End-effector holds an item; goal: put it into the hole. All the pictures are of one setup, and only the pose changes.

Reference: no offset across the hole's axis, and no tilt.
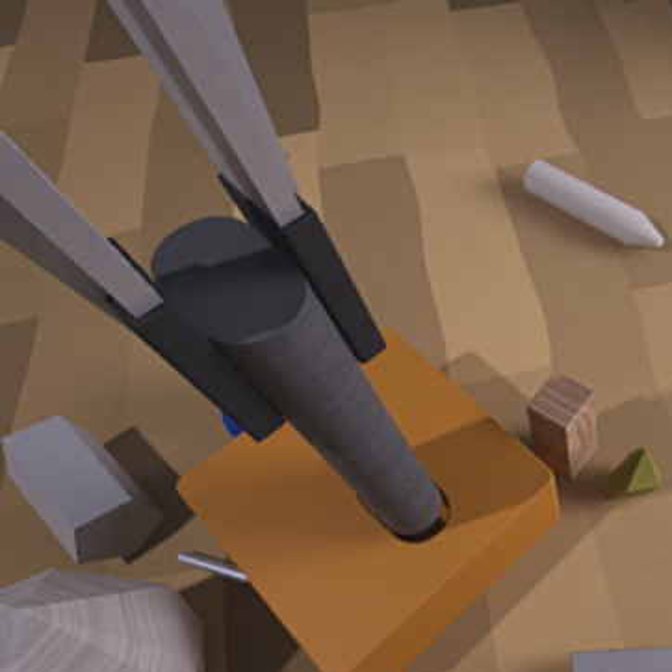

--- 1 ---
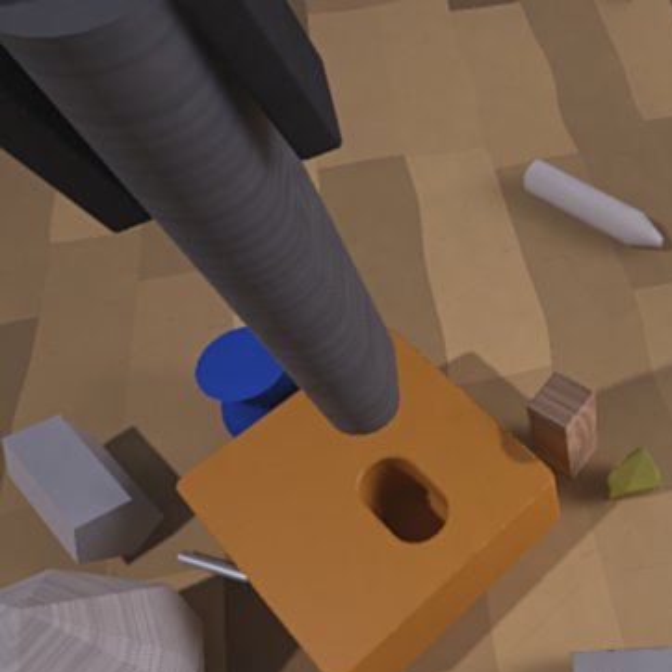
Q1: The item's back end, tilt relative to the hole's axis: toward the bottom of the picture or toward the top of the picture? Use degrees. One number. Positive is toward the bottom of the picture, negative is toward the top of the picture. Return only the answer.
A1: 3

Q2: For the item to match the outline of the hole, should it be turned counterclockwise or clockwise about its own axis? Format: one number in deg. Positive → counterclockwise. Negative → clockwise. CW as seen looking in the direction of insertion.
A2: 34

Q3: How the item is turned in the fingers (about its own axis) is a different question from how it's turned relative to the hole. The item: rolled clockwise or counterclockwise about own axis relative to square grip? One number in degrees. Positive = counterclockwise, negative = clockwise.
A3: -7

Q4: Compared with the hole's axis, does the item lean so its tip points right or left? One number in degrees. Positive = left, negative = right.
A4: 2

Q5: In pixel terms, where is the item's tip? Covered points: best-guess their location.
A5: [361, 378]

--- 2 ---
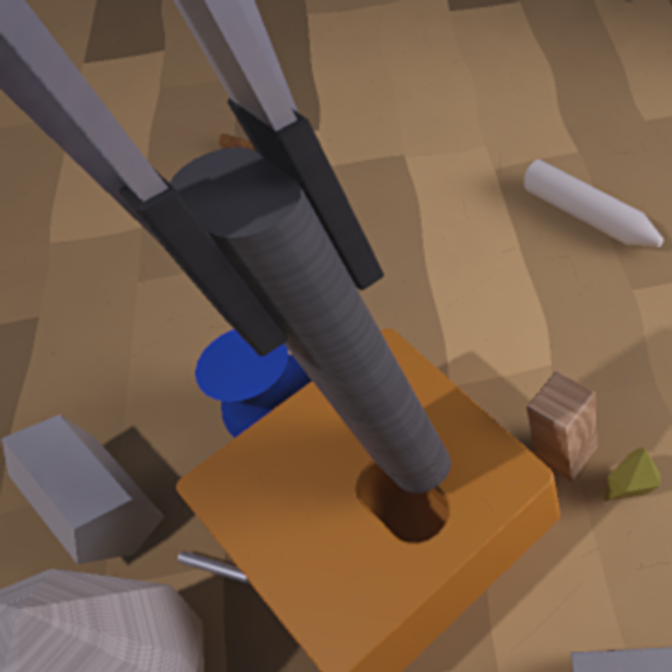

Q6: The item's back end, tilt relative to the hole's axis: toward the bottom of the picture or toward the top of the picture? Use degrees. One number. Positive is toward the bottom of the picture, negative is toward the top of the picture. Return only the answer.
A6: -6

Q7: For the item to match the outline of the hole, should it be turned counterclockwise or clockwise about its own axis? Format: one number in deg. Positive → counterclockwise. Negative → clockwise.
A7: 0

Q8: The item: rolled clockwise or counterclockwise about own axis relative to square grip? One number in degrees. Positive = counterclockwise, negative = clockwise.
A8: 1

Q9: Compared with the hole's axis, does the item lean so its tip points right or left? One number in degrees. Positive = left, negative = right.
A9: -4

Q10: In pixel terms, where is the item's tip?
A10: [408, 454]

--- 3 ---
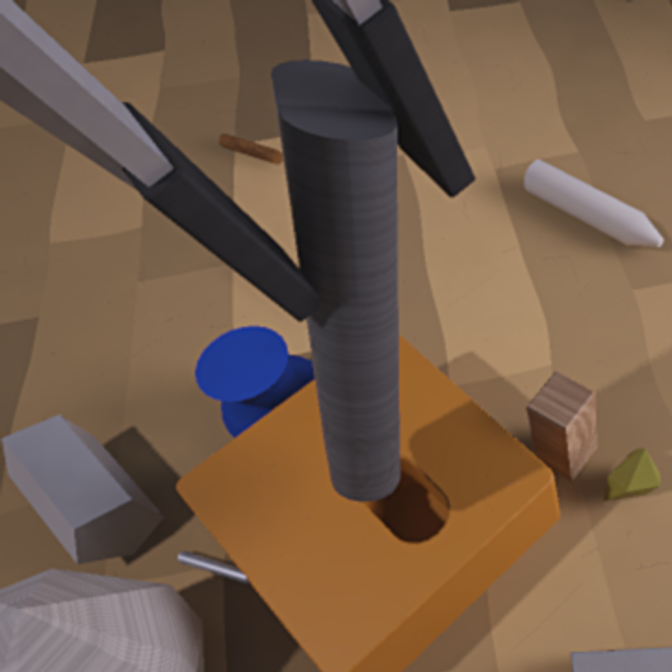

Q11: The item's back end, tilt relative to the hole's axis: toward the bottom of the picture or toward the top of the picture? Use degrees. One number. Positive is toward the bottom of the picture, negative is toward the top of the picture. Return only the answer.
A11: -16

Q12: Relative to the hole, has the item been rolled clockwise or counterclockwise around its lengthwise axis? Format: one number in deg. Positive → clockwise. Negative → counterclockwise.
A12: 25

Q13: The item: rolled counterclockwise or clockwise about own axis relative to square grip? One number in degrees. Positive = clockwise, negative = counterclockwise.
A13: 17

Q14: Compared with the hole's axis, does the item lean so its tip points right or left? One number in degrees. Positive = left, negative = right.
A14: 13

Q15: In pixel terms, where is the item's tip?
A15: [361, 456]

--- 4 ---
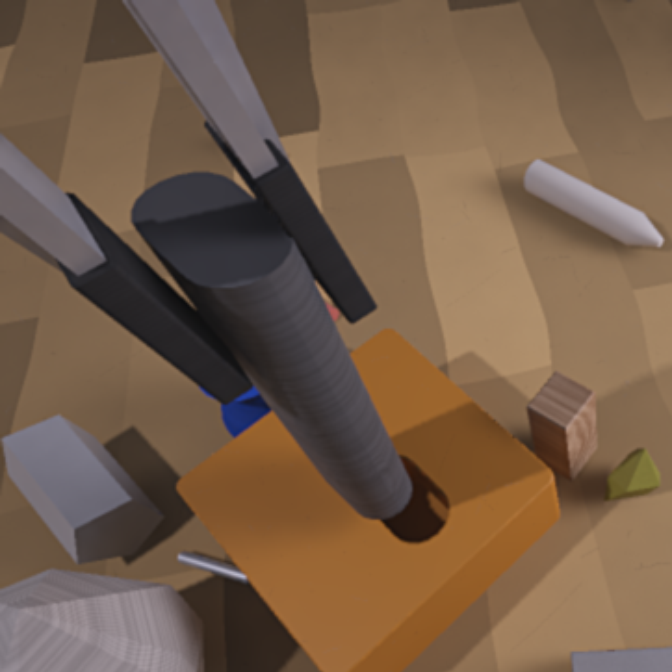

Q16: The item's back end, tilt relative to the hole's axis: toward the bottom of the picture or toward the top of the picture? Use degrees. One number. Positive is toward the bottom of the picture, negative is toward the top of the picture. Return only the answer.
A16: -3

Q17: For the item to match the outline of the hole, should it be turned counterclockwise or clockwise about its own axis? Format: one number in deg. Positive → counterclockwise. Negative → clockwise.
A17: -2

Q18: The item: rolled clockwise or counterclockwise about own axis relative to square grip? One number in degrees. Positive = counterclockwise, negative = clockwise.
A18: 9

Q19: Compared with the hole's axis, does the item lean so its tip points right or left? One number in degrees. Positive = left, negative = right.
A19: 3

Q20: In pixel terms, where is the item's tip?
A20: [366, 477]
